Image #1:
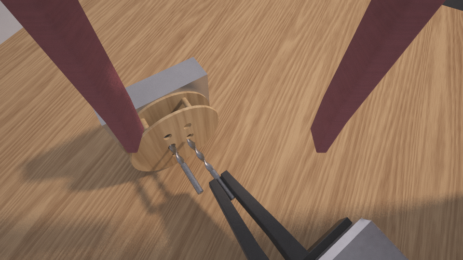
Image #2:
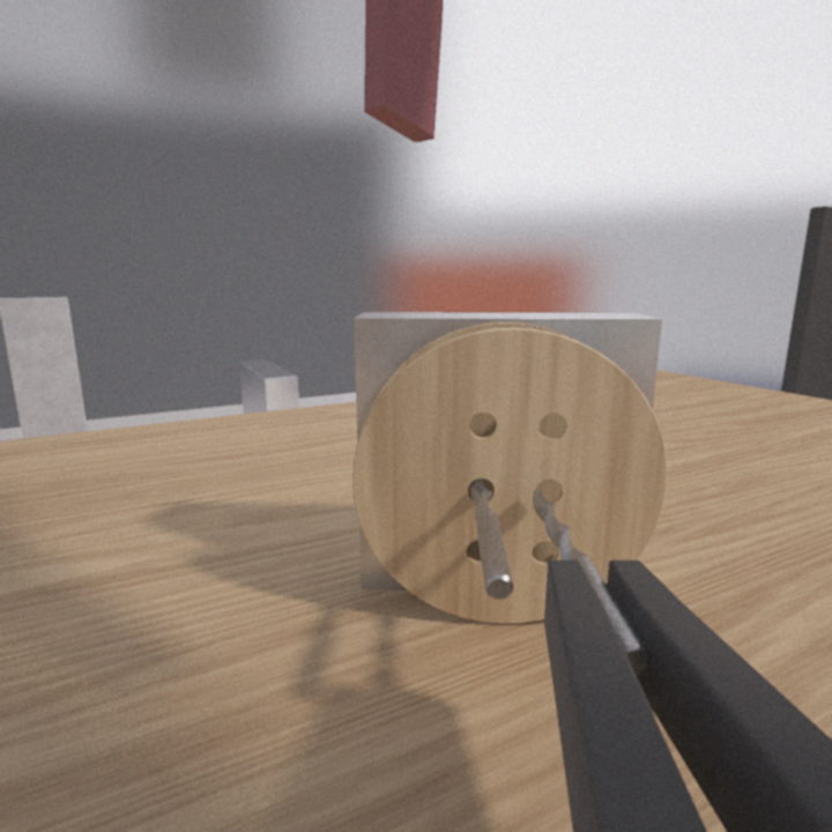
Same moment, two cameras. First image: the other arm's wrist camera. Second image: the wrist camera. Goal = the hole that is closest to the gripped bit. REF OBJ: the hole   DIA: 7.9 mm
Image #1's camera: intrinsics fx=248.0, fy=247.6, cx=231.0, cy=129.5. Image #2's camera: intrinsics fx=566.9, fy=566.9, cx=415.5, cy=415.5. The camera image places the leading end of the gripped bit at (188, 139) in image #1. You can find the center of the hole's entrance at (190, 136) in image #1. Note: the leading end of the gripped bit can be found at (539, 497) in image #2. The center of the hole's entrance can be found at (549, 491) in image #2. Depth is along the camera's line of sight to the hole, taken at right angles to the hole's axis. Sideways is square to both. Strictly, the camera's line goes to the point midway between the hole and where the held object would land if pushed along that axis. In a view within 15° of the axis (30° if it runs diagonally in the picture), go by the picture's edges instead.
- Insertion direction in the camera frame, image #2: [0.04, -0.25, 0.97]
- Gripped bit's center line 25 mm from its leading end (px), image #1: (203, 159)
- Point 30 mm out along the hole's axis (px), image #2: (572, 539)
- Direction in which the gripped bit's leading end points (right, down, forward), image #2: [-0.02, -0.25, 0.97]
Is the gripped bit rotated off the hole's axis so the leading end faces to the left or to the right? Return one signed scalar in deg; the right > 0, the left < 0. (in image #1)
-3
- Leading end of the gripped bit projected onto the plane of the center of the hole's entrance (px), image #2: (537, 494)
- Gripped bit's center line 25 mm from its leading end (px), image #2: (562, 537)
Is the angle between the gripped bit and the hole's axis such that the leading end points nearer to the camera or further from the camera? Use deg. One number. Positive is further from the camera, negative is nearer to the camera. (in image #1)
-1
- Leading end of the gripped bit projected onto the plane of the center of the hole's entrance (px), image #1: (187, 138)
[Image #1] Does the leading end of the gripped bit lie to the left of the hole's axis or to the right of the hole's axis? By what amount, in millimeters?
3.2 mm left
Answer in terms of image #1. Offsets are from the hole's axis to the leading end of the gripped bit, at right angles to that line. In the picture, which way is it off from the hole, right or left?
left
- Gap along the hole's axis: 2.2 mm
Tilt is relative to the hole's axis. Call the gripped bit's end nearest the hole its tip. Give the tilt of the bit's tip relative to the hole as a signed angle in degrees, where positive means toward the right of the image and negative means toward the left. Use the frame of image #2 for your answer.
-3°
